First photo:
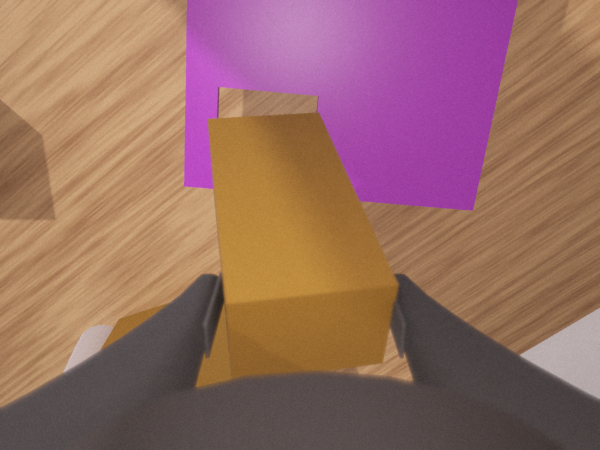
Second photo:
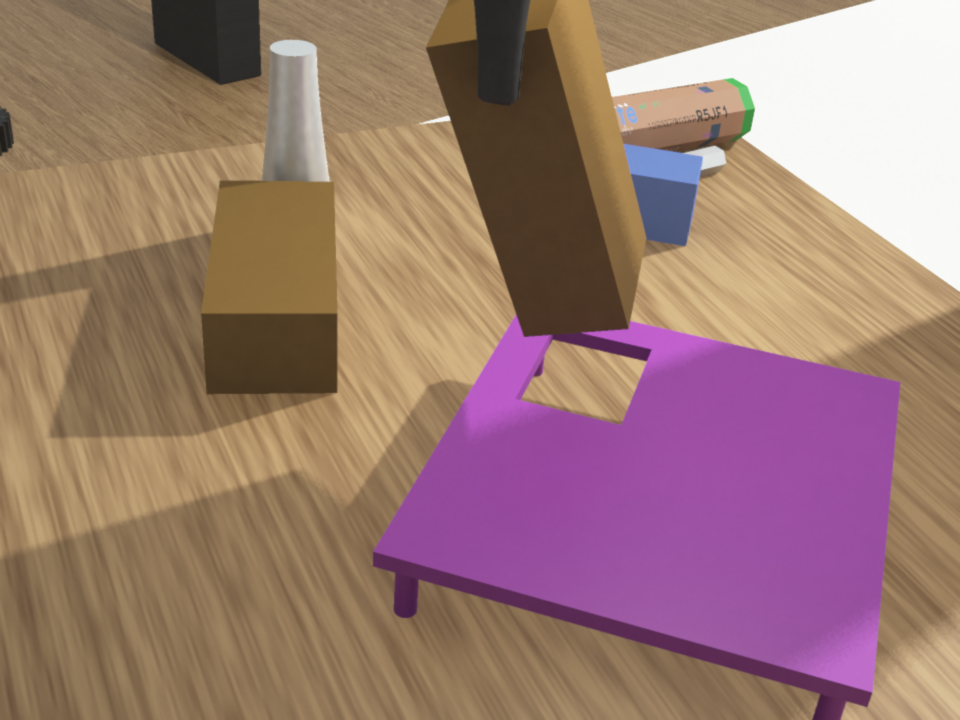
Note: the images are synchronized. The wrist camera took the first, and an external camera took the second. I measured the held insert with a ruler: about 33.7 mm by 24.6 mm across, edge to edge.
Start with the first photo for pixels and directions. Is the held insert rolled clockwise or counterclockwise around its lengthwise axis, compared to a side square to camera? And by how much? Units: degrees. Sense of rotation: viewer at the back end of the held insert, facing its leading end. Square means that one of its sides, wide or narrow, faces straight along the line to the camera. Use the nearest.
clockwise, 11.8 degrees
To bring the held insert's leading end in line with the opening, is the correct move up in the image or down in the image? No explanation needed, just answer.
up
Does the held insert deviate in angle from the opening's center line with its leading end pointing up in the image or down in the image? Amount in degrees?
up, 17.8 degrees
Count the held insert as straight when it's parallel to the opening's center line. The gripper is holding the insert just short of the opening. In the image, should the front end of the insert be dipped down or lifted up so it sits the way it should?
down
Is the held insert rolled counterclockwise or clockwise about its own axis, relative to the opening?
counterclockwise
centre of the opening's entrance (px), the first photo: (265, 128)
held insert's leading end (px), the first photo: (264, 151)
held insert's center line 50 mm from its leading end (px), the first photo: (291, 256)
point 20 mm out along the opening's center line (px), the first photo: (262, 140)
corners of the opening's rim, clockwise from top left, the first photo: (218, 86), (318, 95), (311, 168), (215, 160)
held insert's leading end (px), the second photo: (586, 286)
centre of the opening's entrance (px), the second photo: (585, 373)
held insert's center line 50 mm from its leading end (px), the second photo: (533, 103)
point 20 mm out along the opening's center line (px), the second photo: (595, 304)
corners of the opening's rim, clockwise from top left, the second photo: (554, 326), (651, 349), (621, 424), (515, 398)
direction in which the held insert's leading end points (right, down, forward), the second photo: [0.28, 0.74, 0.62]
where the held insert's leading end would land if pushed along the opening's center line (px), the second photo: (575, 373)
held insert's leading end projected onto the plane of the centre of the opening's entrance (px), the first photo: (268, 135)
